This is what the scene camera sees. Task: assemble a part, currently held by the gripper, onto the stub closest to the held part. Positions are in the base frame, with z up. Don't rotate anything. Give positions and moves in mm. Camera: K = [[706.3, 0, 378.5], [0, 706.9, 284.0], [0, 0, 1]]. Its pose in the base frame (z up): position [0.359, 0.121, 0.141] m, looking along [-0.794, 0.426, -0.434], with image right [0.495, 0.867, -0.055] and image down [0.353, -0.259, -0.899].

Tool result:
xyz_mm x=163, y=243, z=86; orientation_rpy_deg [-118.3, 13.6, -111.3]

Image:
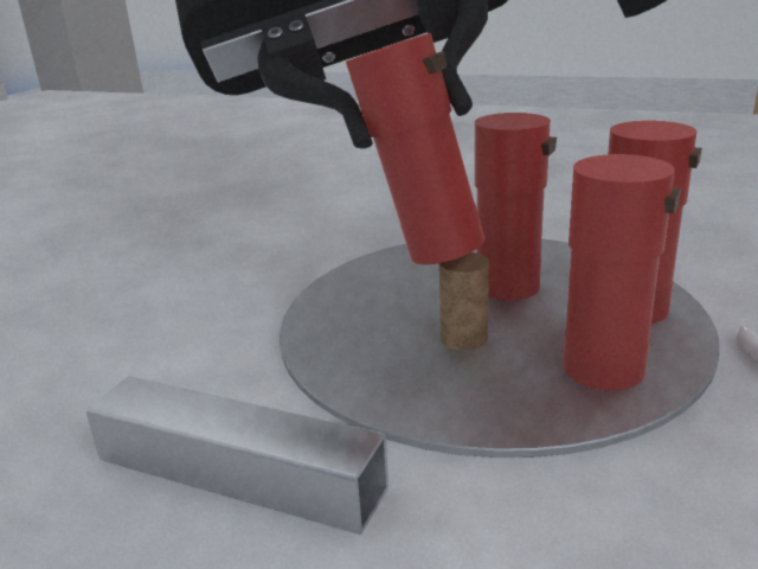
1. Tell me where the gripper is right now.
x=163, y=243, z=86

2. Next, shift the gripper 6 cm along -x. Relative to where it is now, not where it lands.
x=-60, y=0, z=0

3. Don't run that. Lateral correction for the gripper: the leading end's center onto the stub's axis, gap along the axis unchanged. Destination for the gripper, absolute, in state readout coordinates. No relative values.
x=166, y=248, z=86
